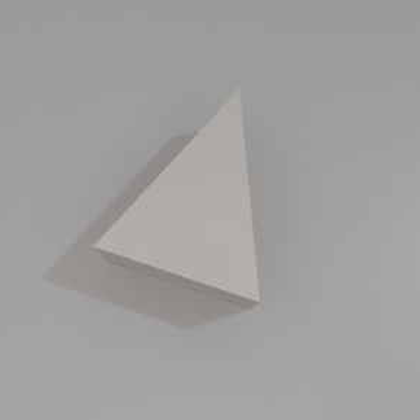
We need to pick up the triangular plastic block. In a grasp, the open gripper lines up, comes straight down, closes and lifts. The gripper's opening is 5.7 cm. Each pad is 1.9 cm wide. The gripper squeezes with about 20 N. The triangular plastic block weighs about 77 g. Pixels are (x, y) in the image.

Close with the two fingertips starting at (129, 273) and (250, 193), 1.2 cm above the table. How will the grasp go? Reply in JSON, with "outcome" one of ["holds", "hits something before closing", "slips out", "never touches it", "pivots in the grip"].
{"outcome": "hits something before closing"}
